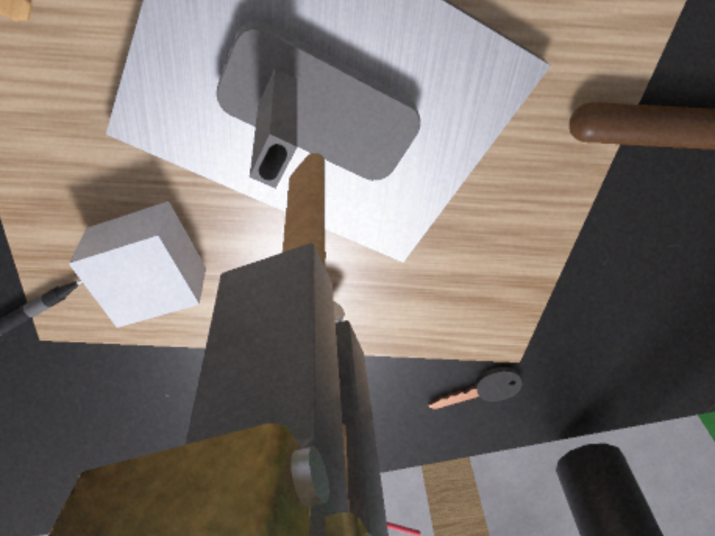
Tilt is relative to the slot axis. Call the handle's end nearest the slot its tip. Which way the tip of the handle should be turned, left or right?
It should be turned to the left.
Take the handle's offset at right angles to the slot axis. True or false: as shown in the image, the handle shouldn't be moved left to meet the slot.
False
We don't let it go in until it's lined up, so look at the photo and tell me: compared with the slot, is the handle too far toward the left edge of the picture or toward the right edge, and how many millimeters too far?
Toward the right edge, 9 mm
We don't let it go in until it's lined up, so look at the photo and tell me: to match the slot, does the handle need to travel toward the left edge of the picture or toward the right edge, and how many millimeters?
Toward the left edge, 9 mm
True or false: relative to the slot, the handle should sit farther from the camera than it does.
True
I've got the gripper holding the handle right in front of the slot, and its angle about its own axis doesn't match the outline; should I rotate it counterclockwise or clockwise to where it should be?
Rotate it 13° counterclockwise.
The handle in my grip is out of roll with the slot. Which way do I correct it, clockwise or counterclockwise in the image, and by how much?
Counterclockwise, by 13°.
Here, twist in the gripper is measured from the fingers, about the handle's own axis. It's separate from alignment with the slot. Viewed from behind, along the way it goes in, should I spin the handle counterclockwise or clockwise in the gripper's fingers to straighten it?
clockwise
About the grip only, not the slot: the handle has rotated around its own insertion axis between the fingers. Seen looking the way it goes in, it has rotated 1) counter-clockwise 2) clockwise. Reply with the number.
1
